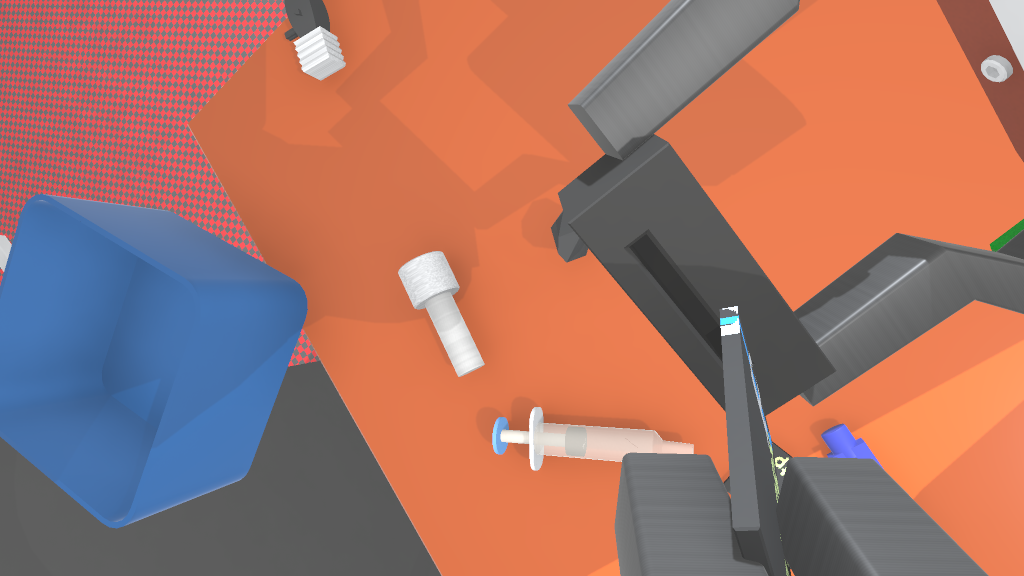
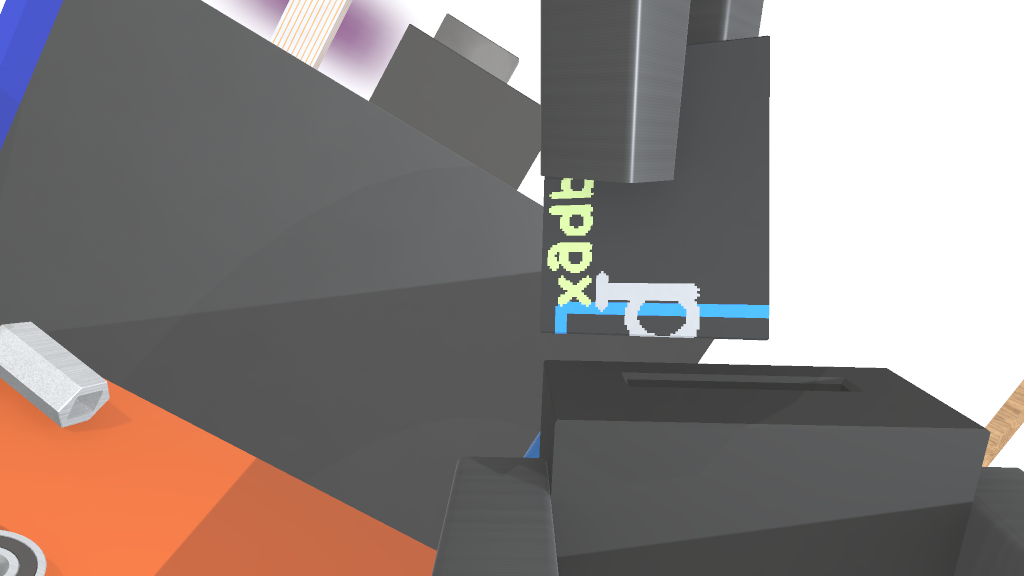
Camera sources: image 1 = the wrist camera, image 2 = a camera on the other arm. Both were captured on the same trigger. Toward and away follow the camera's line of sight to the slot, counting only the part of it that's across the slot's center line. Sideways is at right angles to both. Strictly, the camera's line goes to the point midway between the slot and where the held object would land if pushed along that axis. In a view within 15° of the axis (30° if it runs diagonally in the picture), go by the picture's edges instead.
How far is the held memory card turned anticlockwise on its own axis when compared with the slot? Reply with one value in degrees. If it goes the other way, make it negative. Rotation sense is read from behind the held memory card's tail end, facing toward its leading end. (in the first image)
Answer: -19
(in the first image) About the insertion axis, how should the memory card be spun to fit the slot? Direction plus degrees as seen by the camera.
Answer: CCW 19°
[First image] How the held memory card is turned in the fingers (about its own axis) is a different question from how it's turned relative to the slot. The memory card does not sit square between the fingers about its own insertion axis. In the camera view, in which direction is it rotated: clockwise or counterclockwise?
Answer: Counterclockwise
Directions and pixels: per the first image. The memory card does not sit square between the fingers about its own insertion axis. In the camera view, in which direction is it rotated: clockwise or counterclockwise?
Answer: Counterclockwise
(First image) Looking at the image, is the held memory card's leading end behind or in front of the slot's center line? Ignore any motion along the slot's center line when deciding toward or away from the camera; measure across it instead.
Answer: behind
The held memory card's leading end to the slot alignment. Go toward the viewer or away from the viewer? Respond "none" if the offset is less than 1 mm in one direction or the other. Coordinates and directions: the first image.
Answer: toward
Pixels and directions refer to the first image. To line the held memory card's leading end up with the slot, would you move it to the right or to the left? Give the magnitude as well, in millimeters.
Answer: left, 0.5 mm
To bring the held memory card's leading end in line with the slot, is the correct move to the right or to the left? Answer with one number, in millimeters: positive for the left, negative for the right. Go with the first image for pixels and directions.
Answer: 0.5
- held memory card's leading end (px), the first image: [747, 379]
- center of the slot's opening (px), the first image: [691, 308]
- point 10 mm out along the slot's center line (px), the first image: [715, 341]
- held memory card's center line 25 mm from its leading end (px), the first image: [765, 546]
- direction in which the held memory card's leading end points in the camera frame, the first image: [0.25, -0.53, 0.81]
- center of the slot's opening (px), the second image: [739, 381]
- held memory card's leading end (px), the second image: [648, 336]
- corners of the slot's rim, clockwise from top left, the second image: [627, 374], [842, 379], [856, 389], [632, 384]
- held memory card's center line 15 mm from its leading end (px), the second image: [650, 200]
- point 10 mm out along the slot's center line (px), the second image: [751, 295]
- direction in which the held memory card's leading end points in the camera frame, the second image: [-0.03, 1.00, -0.07]
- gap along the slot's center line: 5.1 mm
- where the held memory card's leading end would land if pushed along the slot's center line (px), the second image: [644, 379]
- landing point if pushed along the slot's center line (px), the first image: [734, 361]
